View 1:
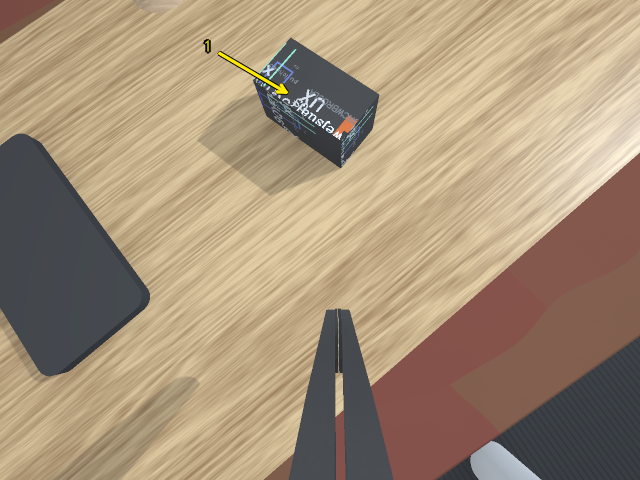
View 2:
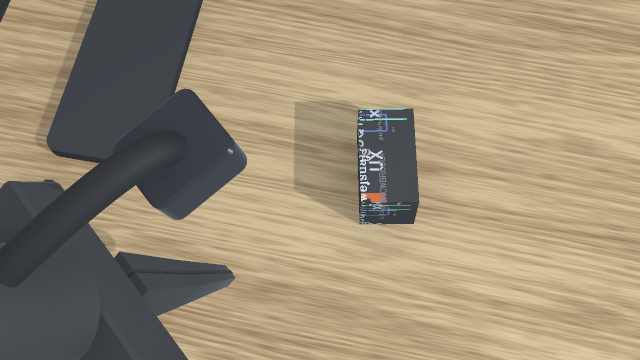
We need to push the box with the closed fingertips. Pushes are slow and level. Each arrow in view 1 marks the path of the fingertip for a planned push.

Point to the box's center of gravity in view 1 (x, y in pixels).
(317, 106)
